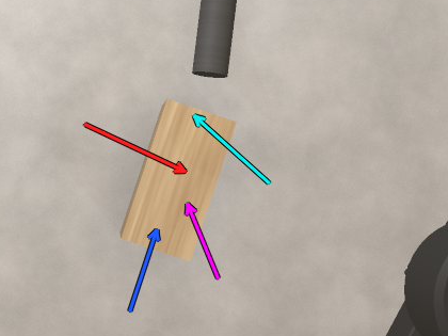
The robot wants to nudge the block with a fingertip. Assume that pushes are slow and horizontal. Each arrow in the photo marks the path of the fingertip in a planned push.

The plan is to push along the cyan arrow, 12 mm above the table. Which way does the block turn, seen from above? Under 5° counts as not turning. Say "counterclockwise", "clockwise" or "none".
counterclockwise
